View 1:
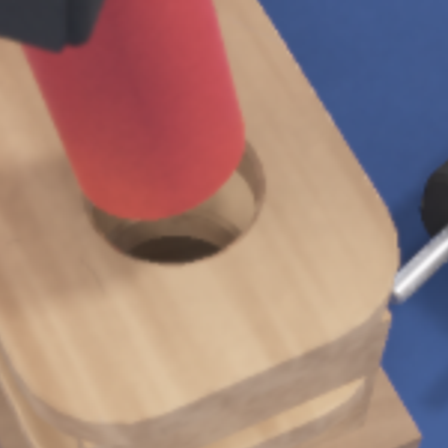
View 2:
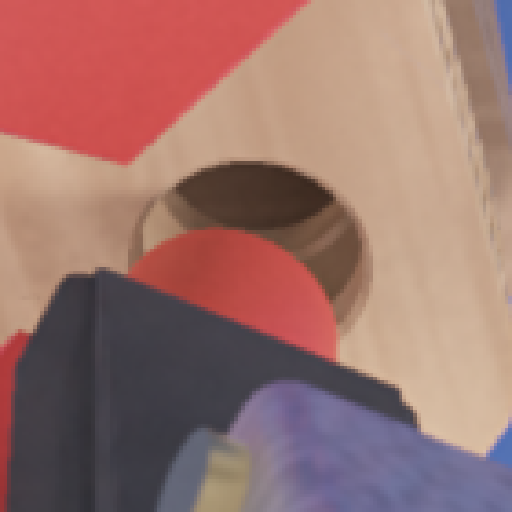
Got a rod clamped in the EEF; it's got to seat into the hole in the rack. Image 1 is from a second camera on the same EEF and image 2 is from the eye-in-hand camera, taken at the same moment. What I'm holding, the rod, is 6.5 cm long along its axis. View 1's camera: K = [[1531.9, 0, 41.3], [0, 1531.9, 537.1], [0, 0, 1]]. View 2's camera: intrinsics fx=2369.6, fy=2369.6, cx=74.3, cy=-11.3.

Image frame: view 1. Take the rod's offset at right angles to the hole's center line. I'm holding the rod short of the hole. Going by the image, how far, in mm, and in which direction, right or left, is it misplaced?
1.4 mm, left
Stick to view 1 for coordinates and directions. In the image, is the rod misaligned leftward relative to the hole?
Yes
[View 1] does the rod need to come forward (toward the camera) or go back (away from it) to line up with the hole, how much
back, 1.3 mm
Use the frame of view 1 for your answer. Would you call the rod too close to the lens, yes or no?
Yes
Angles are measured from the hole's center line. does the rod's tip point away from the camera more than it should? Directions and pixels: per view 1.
no
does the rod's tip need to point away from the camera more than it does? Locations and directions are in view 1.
yes
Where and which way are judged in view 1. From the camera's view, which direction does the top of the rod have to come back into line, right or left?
Right
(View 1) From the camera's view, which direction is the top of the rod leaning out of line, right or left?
Left
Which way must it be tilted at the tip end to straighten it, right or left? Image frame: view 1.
left
